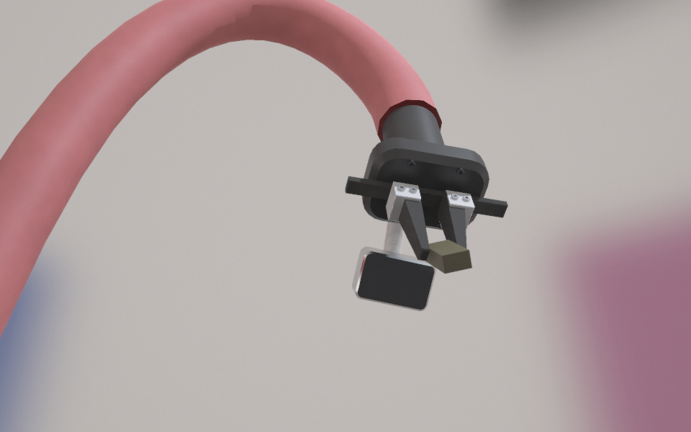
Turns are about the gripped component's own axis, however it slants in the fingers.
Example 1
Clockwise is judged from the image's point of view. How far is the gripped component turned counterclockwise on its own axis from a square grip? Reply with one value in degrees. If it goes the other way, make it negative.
20

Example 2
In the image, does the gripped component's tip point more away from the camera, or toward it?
Toward

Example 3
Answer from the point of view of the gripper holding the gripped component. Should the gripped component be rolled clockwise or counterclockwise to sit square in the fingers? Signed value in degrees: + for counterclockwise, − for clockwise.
20
